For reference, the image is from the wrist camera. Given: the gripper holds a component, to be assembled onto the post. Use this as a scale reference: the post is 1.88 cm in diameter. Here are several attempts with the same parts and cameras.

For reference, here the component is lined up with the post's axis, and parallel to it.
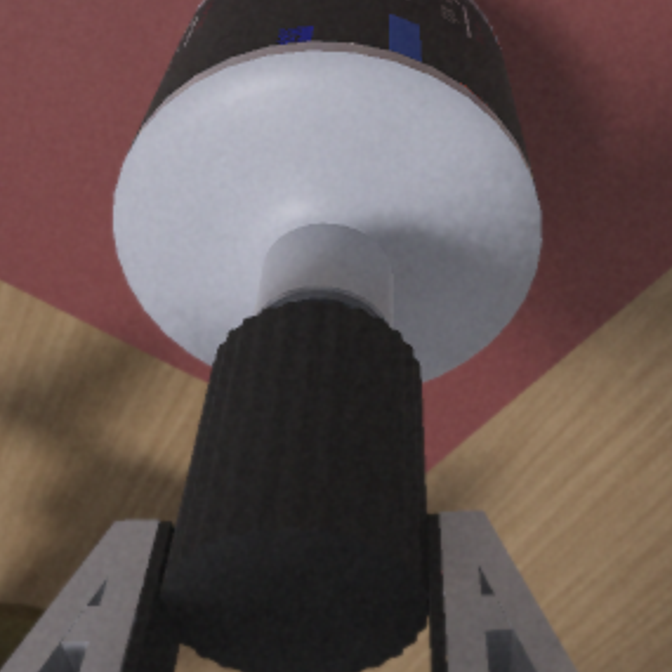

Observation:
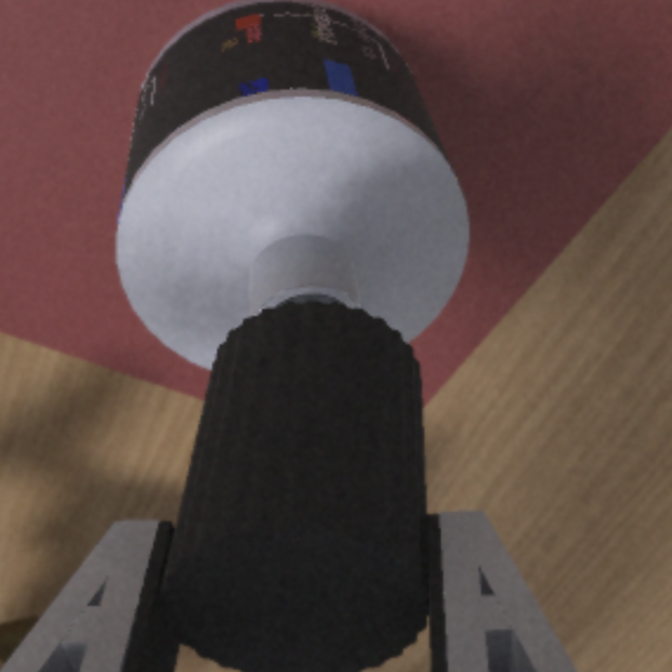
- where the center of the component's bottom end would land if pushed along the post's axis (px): [299, 242]
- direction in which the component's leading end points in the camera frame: [-0.02, -0.58, 0.81]

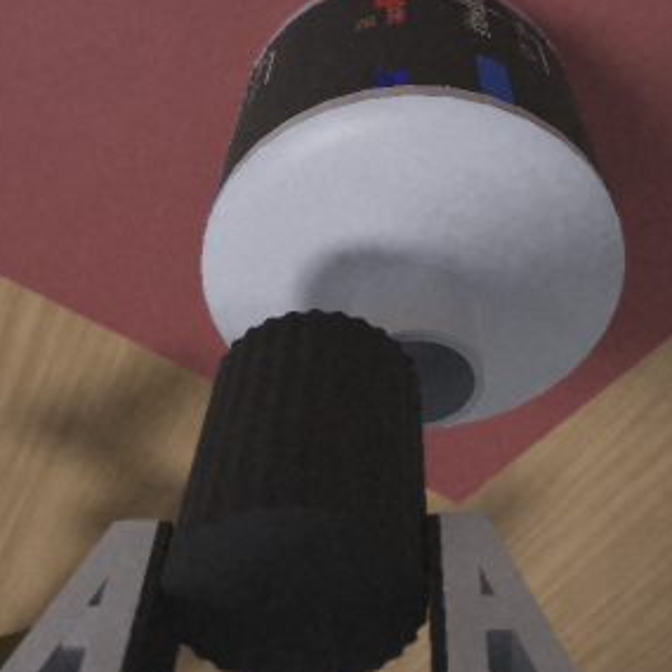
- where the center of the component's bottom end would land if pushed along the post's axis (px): [320, 370]
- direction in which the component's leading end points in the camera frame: [-0.02, -0.49, 0.87]

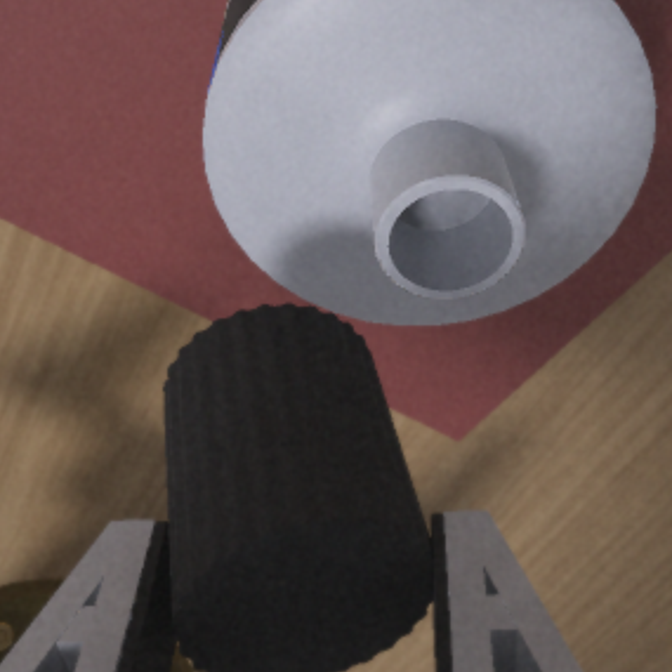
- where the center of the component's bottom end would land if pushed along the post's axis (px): [273, 348]
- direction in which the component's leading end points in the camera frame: [-0.25, -0.56, 0.79]

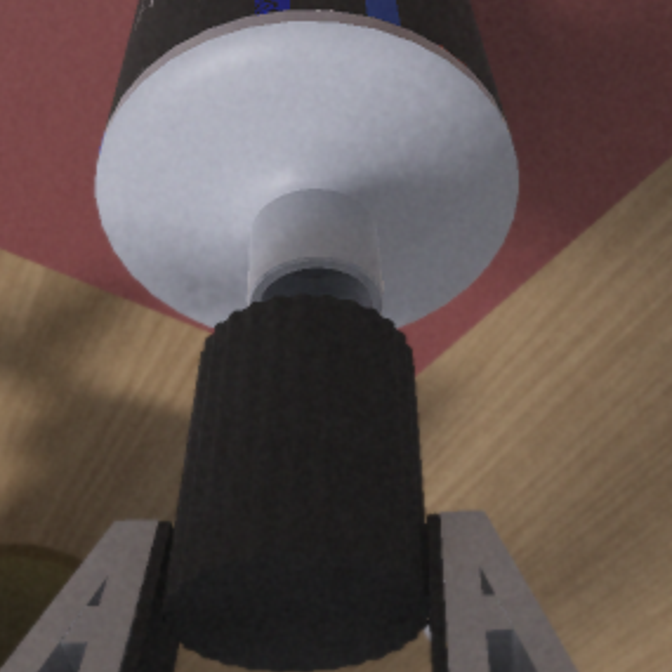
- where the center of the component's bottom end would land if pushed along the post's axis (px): [306, 290]
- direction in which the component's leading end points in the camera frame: [-0.06, -0.68, 0.74]

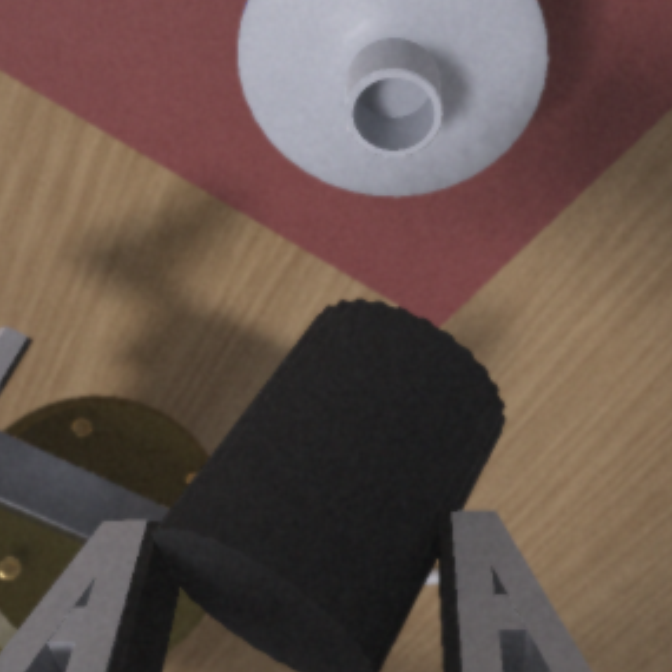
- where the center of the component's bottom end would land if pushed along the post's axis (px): [400, 101]
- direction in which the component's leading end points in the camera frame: [0.46, -0.63, 0.63]

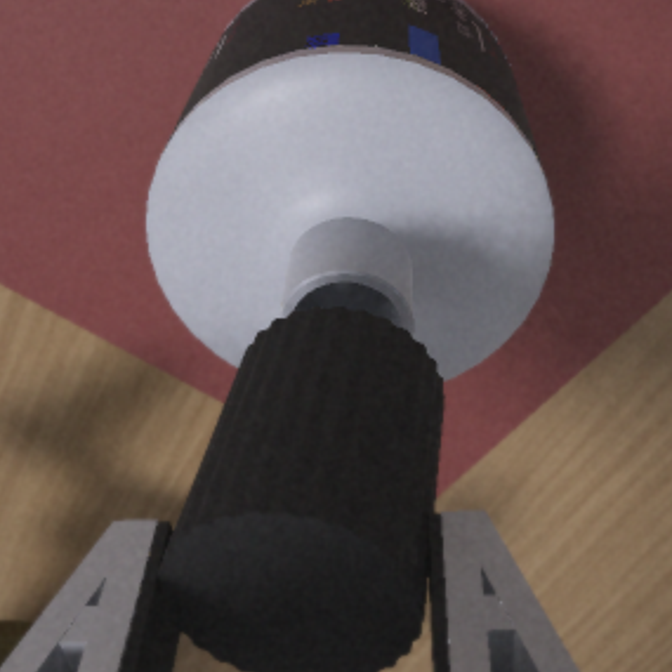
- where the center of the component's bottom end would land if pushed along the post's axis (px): [346, 330]
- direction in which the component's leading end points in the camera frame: [0.09, -0.52, 0.85]

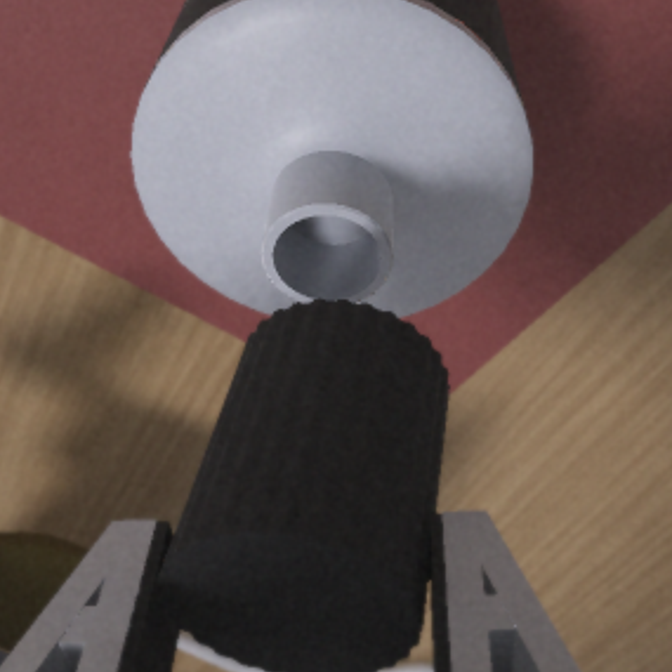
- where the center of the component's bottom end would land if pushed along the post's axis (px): [351, 271]
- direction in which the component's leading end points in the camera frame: [0.12, -0.60, 0.79]
